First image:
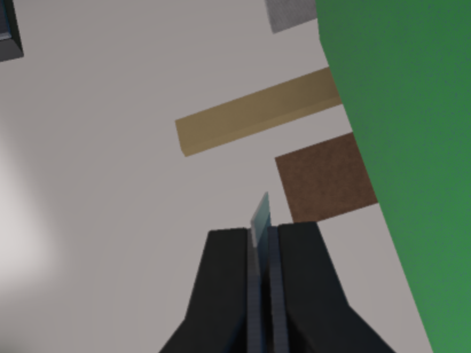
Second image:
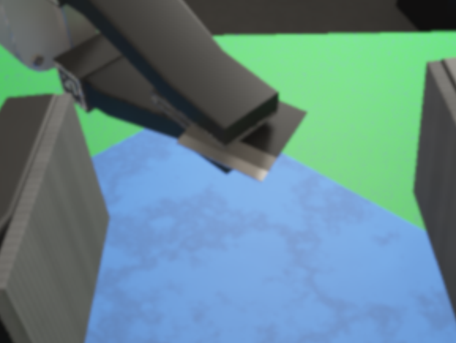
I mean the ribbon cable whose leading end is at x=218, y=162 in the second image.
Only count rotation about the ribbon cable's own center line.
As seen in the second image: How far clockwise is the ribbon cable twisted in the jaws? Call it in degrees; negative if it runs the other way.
5
